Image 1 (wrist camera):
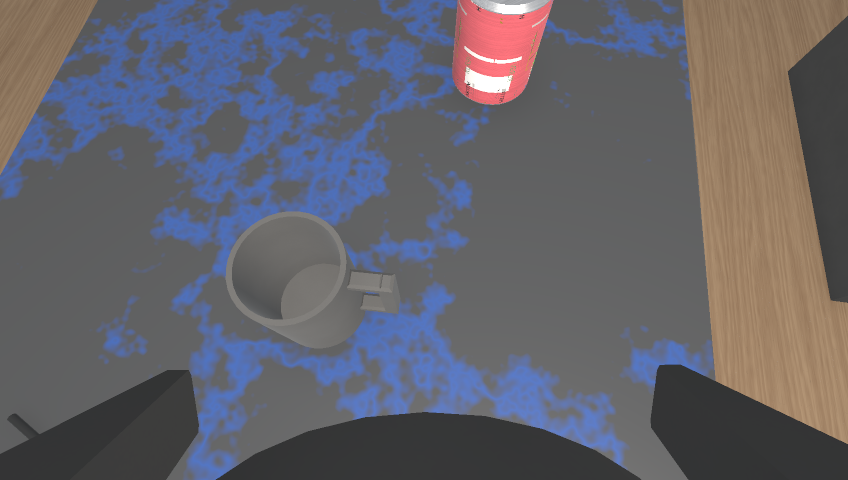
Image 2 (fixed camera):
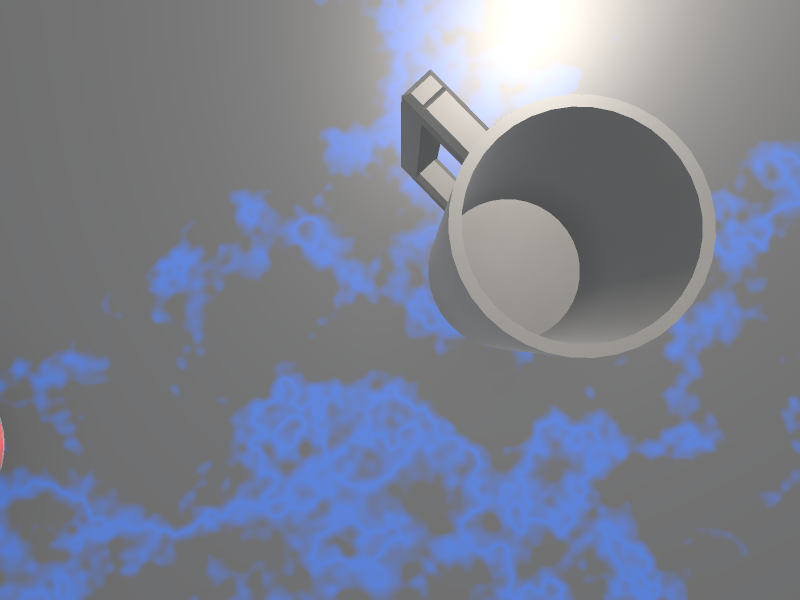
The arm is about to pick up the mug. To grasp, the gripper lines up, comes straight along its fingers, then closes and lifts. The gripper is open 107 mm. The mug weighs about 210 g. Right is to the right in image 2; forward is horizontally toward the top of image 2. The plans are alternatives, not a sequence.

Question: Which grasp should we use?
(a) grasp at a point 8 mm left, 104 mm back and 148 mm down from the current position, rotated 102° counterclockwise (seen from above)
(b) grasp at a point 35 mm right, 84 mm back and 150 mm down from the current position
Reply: (a)

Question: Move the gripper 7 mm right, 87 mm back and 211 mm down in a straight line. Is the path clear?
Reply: No

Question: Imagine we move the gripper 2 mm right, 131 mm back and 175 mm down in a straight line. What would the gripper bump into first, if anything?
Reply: The mug

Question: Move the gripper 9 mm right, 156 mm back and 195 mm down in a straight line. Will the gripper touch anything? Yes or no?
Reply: Yes

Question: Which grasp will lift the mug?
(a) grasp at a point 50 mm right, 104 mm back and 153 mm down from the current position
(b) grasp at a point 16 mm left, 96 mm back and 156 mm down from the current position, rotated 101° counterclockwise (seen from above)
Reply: (b)

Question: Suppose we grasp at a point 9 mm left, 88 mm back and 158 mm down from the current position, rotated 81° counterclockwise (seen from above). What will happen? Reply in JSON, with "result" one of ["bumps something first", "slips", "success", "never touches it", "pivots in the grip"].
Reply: {"result": "success"}

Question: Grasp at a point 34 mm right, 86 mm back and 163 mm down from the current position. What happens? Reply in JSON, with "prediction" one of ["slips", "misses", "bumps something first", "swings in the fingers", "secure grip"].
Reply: {"prediction": "slips"}

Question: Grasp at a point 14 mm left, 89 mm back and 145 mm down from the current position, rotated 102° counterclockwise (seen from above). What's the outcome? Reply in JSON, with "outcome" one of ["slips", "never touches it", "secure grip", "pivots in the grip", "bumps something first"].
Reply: {"outcome": "slips"}
